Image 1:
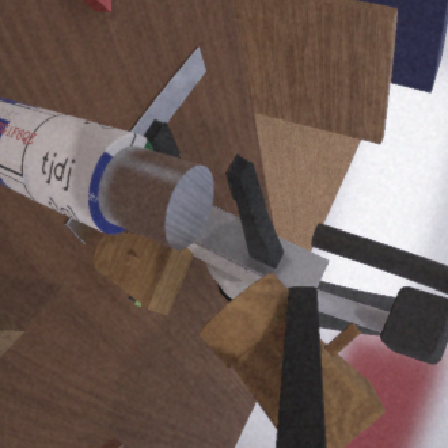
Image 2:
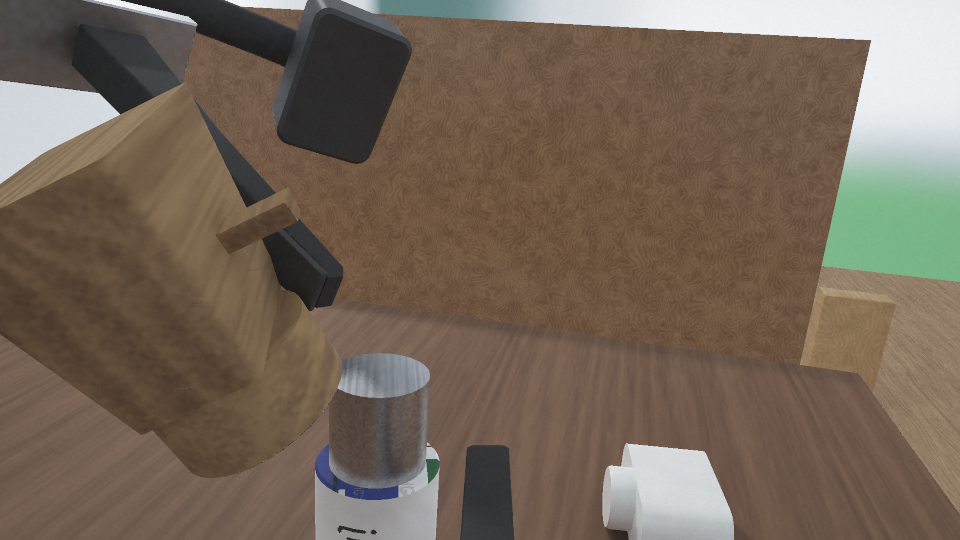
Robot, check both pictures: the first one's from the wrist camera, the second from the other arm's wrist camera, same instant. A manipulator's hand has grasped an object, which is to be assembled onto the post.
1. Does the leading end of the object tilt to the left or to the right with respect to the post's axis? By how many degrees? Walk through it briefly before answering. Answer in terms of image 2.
Leading end at [264, 407]
30 mm back along its center line: [154, 266]
If it were straight, that would be at [259, 234]
The difference has a component of 102.1 px to the left
At about 6.99 px/mm, that's 102.1 / 6.99 = 14.6 mm
Its rear end leans asin(14.6 / 30) = 29° that way, so its leading end points to the right
So: right, 29 deg

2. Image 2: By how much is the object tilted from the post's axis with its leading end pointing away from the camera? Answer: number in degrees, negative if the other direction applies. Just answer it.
+8

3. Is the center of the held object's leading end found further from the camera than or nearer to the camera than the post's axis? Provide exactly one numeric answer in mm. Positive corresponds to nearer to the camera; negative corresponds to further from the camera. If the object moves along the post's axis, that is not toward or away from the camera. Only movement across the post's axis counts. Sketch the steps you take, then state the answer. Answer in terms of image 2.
Image 2: leading end at [264, 407], post at [380, 374]
Image 1: leading end at [236, 303], post at [191, 208]
Let g be the gap along the axis, d the offset away from image 2's camera, and s the offset to the right in image 2
s ≈ -21.5 mm
In image 2 it looks -5.5 mm out along the axis: 0.9 g + 0.44 d + 0.03 s = -5.5
In image 1 it looks 21.9 mm out along the axis: 0.88 g - 0.48 d + 0.03 s = 21.9
Solving: g = 9.3 mm, d = -30.0 mm
So: +30.0

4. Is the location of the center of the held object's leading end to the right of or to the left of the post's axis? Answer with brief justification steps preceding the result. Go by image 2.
Leading end at [264, 407], post at [380, 374]
Gap along the axis ≈ 9.3 mm
Pushed straight on, it lands at [266, 455]
Its miss has a component of 112.2 px to the left
Scale that way ≈ 5.21 px/mm
Offset = 112.2 / 5.21 = 21.5 mm
So: left

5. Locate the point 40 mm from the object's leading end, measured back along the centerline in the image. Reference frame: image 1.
[324, 401]

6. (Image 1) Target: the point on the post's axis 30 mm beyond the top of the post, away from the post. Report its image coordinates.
[302, 245]

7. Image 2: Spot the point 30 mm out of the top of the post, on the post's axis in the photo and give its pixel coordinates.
[383, 242]

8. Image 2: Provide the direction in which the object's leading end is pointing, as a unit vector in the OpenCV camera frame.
[0.40, 0.79, 0.47]

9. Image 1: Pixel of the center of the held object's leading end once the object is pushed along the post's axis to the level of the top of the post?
[210, 293]

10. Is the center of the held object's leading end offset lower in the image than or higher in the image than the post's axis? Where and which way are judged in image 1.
lower

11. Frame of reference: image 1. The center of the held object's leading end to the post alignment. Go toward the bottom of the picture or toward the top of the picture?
up
